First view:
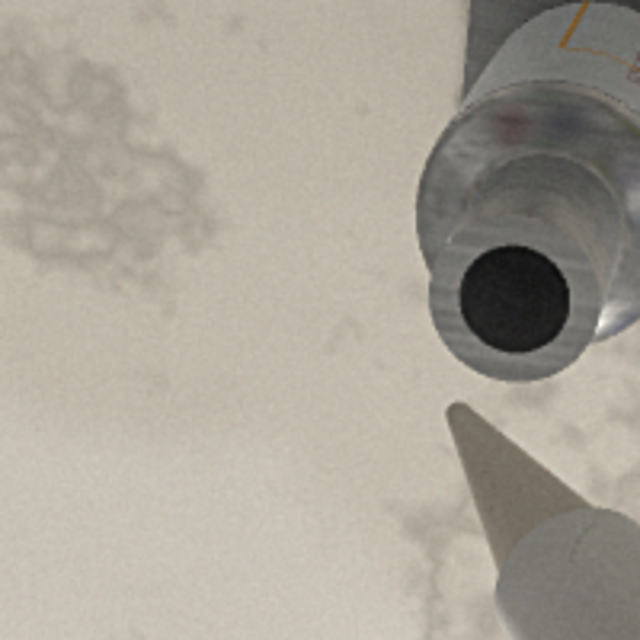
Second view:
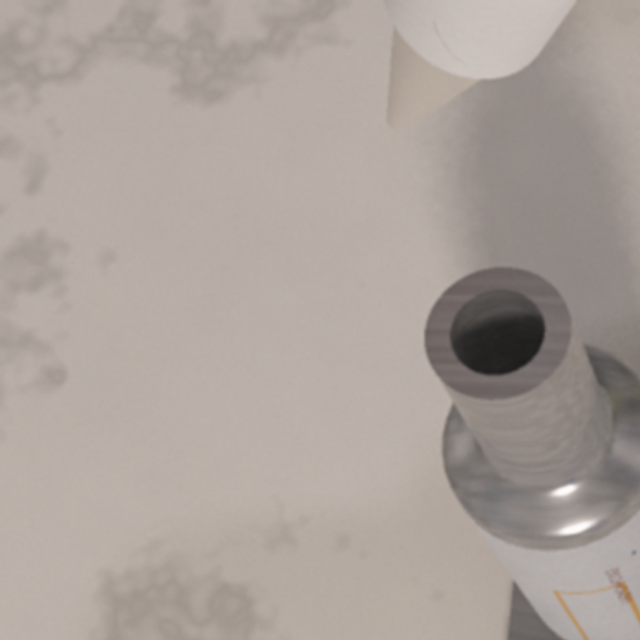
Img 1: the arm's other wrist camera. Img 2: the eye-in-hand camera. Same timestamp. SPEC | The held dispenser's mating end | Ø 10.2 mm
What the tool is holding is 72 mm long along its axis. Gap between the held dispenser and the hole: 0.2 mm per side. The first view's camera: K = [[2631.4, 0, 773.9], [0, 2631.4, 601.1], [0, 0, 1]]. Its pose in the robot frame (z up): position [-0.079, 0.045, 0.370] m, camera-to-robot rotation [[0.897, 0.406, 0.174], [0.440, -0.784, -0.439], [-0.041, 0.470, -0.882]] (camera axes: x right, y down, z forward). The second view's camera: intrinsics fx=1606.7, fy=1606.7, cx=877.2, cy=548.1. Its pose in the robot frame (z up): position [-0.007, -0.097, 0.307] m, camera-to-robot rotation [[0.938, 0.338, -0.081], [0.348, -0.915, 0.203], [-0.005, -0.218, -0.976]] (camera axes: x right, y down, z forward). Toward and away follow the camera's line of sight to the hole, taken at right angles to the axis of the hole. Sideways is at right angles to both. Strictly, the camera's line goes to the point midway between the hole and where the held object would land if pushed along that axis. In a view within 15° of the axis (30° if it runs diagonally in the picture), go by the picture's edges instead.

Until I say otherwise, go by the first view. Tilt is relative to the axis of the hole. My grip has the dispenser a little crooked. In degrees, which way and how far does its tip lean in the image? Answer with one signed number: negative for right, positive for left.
30°
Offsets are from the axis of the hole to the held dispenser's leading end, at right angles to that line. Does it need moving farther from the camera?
Yes.
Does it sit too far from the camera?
No.
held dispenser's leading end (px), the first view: (457, 412)
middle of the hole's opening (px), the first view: (514, 299)
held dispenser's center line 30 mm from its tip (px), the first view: (594, 609)
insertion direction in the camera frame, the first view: [0.03, -0.38, 0.93]
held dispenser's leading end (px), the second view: (398, 121)
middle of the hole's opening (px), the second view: (497, 332)
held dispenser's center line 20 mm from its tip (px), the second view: (450, 30)
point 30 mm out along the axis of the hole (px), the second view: (425, 189)
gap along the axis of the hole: 3.91 cm
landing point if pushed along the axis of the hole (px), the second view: (497, 320)
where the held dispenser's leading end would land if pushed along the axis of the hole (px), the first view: (514, 285)
